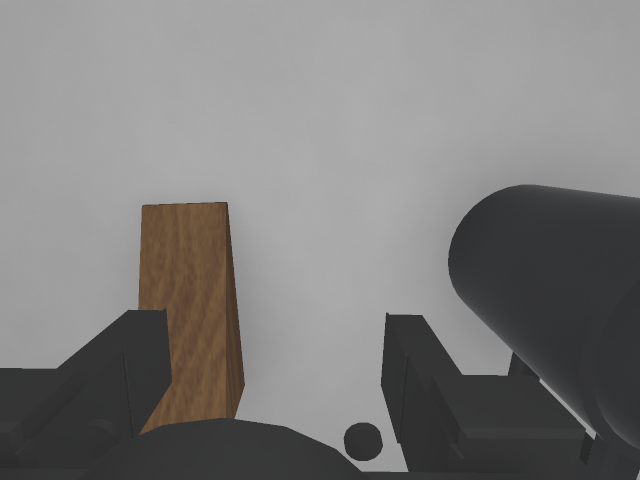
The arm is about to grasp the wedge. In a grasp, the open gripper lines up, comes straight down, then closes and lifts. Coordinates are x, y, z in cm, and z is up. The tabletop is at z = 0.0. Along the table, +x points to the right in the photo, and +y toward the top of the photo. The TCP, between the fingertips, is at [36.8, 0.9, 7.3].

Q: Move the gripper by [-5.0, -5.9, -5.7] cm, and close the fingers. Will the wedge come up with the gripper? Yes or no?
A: Yes
